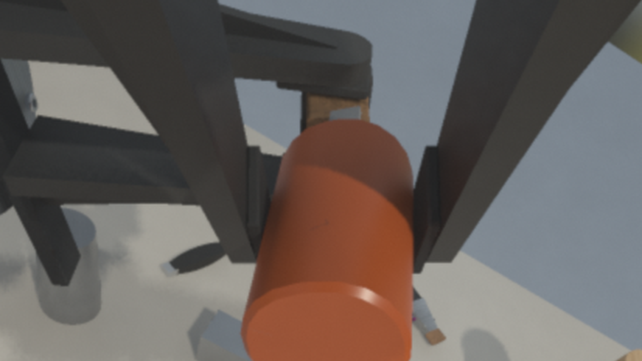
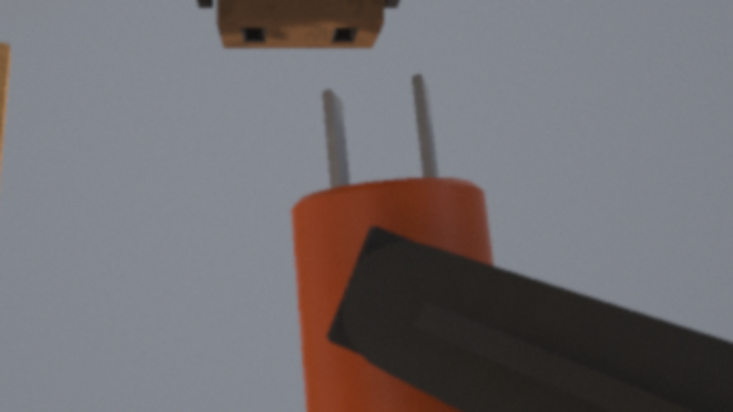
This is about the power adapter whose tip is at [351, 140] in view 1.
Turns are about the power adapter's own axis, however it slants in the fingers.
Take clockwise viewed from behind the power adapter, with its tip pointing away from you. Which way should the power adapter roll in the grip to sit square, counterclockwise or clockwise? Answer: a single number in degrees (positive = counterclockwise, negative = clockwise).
-13.1
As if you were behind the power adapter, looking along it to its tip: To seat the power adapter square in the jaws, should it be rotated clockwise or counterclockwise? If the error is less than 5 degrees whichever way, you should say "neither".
Clockwise
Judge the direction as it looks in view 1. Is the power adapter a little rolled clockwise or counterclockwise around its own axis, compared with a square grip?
Counterclockwise
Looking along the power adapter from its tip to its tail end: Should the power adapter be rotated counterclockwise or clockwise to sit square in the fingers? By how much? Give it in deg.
Counterclockwise, 13.1 degrees
